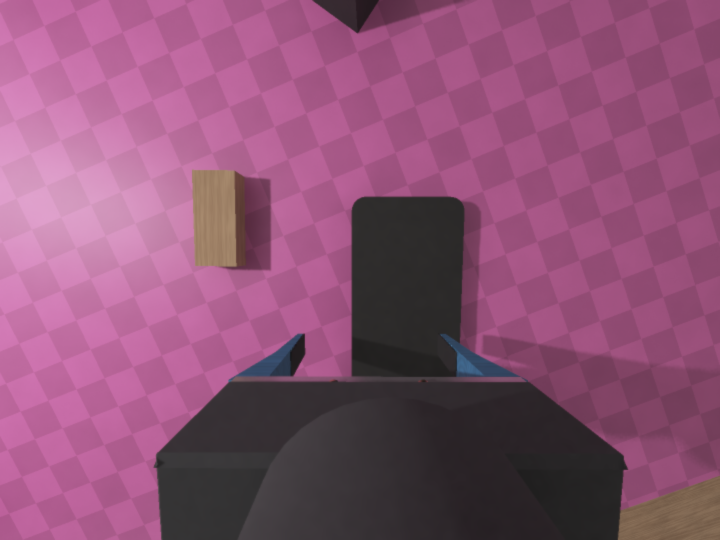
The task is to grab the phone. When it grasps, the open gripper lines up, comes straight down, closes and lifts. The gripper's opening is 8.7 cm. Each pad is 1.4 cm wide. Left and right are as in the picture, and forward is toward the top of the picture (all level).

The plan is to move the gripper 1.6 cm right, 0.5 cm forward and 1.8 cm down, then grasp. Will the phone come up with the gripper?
No

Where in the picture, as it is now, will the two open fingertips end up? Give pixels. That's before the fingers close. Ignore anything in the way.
(332, 327) and (451, 328)
